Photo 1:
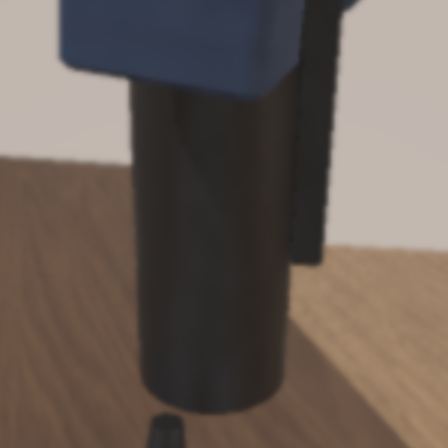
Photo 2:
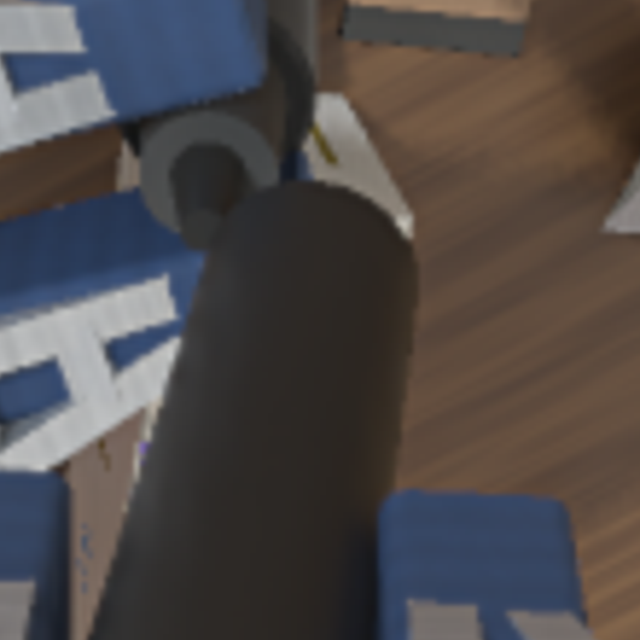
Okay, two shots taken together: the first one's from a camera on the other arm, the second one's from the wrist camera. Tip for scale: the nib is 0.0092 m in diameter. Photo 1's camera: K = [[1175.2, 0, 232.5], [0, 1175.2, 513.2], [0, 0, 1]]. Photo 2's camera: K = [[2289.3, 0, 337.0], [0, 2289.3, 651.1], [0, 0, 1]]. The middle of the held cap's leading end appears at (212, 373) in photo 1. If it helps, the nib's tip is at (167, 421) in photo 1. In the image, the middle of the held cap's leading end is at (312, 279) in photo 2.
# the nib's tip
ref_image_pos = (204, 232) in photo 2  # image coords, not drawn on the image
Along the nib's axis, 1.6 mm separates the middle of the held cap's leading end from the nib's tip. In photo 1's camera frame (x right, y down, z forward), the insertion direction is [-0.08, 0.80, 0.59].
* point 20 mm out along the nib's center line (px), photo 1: (180, 183)
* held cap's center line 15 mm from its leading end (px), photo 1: (214, 210)
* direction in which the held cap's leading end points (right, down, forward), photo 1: [-0.02, 0.75, 0.66]
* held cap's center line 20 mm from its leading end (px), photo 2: (273, 457)
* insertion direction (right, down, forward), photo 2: [-0.01, -0.61, 0.80]
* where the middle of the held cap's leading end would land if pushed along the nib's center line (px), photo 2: (311, 265)
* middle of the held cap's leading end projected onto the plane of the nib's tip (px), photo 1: (211, 390)
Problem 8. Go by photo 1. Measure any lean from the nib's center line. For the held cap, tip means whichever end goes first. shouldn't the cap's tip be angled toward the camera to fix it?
yes
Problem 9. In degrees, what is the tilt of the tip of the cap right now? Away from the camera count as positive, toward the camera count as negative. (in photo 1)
+5°
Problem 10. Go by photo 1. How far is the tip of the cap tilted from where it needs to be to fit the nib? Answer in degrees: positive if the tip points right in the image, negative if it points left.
+3°
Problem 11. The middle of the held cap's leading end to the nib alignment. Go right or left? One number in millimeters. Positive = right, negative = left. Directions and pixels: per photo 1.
-3.4
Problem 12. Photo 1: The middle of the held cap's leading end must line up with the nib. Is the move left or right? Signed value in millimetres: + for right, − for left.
-3.4
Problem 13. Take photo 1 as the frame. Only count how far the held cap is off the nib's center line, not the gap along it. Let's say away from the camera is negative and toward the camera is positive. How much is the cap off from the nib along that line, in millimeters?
-5.5 mm
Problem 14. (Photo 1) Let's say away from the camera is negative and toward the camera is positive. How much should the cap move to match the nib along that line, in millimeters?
+5.5 mm
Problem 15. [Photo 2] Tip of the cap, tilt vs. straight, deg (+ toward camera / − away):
-2°
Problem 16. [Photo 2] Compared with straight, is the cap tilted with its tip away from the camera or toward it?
It's tilted with its tip away from the camera.
